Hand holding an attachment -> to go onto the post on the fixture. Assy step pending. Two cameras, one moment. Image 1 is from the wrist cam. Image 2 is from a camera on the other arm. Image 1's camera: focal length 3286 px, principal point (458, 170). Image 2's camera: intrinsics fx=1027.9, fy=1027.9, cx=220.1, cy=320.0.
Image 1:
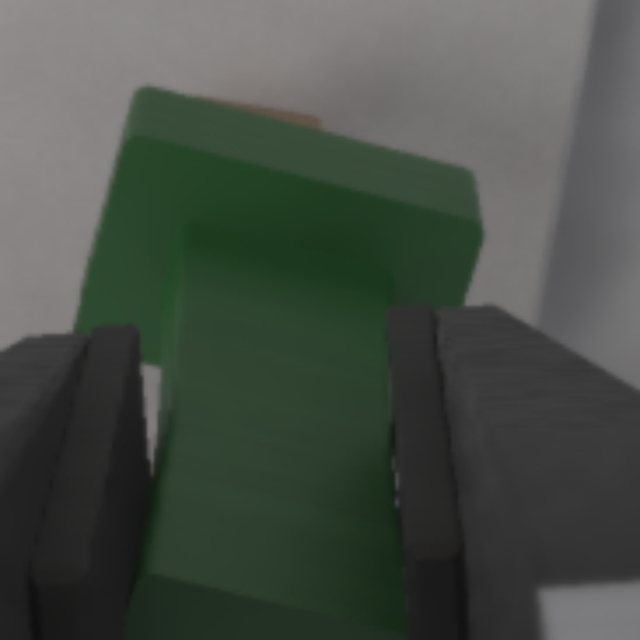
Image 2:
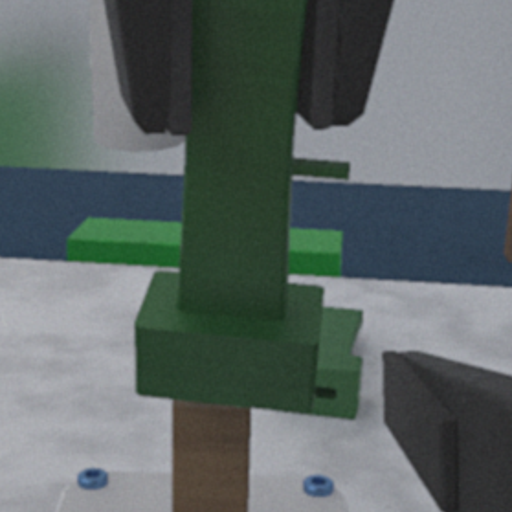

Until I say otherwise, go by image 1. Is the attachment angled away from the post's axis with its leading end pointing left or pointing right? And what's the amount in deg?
right, 0.7 degrees
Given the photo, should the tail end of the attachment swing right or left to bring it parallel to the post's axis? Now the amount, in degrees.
right, 0.7 degrees
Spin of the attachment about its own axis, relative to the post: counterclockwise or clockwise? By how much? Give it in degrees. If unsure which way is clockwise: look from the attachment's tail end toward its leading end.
clockwise, 5.3 degrees
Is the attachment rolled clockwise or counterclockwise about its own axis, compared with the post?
clockwise
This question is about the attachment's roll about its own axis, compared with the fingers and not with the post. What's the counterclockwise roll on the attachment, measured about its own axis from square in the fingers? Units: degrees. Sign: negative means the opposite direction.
-19.2
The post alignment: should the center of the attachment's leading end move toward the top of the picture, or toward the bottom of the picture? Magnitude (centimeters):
up, 0.17 cm
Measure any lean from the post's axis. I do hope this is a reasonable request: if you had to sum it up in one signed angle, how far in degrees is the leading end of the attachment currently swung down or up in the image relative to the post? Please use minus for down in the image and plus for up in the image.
+11.6°
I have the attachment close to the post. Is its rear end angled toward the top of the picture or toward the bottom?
Bottom
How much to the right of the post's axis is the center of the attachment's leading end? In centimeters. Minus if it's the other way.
0.19
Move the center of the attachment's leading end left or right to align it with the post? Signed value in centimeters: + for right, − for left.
-0.19
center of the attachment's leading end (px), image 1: (279, 228)
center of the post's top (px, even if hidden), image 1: (248, 191)
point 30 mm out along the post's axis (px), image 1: (244, 258)
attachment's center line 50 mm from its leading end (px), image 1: (269, 574)
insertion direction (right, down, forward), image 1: [-0.05, -0.12, 0.99]
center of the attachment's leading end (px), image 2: (229, 374)
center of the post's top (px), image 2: (211, 403)
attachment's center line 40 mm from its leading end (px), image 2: (243, 65)
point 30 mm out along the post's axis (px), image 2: (215, 175)
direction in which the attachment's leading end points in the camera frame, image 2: [-0.03, 0.85, 0.53]
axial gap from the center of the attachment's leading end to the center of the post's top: 0.48 cm
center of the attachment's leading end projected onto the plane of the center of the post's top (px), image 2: (228, 408)
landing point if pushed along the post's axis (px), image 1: (279, 217)
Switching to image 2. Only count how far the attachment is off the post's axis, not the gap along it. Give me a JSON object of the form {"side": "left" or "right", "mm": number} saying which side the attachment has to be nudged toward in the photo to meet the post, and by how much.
{"side": "left", "mm": 2.2}
